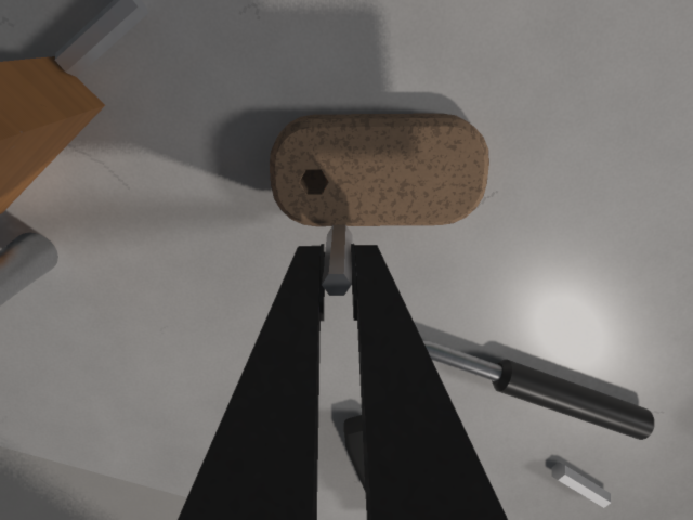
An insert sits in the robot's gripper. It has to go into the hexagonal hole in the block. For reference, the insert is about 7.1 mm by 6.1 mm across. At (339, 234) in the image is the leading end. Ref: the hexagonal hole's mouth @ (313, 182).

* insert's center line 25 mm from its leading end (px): (336, 284)
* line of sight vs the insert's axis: 28°
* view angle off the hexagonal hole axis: 16°
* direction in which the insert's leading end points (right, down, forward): [0.02, -0.51, 0.86]
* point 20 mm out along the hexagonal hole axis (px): (309, 206)
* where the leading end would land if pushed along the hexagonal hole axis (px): (339, 231)
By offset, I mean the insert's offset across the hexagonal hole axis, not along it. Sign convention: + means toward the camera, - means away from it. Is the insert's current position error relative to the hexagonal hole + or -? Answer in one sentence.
The error is -.
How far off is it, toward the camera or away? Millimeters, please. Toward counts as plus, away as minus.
-14 mm
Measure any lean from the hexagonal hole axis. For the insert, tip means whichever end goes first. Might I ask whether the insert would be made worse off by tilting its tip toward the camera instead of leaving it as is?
Yes
